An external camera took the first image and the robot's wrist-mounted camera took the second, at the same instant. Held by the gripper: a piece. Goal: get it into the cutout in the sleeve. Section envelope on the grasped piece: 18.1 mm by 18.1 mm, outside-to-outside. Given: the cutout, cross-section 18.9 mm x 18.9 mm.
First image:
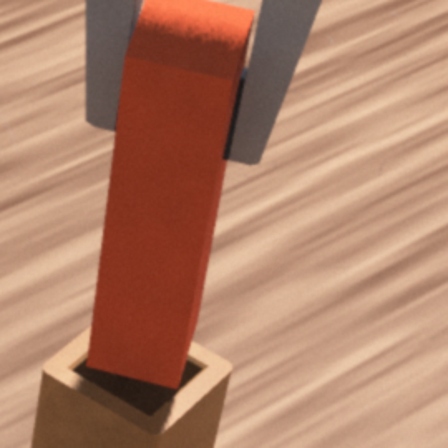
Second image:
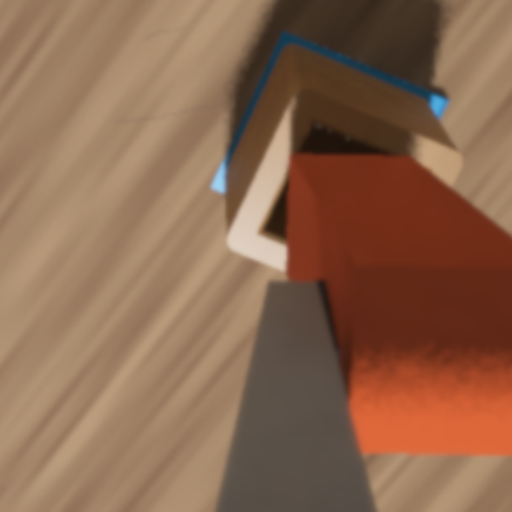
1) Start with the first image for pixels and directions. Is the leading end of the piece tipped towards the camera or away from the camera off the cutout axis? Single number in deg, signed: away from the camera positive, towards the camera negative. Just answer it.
9
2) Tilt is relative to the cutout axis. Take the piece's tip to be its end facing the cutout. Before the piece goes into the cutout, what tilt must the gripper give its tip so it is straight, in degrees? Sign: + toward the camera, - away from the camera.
+9°
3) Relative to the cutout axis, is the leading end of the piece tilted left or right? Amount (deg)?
Right, 1°
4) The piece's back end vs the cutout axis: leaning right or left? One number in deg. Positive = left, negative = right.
1
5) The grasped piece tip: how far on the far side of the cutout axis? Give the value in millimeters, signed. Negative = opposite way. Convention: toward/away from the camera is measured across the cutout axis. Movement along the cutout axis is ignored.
0.0
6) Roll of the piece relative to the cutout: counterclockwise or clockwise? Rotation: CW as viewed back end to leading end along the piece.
Counterclockwise
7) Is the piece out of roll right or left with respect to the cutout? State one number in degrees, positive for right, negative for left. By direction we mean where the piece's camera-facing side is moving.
22
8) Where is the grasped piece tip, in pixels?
[142, 343]
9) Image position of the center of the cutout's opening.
[138, 367]
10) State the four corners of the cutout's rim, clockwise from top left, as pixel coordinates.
[71, 367], [126, 322], [204, 366], [150, 414]
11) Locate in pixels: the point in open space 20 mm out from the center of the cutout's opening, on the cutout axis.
[153, 288]
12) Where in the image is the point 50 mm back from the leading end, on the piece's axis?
[170, 161]
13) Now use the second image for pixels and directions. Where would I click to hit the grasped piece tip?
[348, 215]
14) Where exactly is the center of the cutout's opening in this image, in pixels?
[343, 201]
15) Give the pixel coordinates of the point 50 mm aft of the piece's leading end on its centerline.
[399, 289]
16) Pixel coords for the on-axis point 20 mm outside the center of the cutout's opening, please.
[357, 247]
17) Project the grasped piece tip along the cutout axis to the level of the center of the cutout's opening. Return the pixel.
[343, 201]
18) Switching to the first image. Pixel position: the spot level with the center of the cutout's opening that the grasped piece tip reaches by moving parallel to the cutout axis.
[138, 367]
